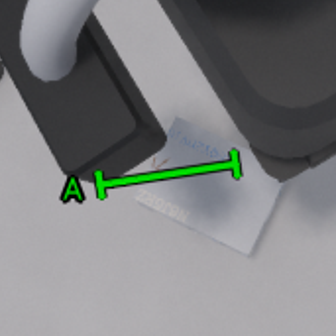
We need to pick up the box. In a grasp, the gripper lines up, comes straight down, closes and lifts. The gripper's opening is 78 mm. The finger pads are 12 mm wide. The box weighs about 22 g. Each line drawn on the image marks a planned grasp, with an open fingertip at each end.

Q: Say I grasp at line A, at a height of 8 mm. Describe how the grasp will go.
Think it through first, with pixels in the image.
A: Open fingertips: (100, 184) and (235, 164)
Way in: a finger hits the box at (239, 149).
Answer: A finger hits the box on the way in.
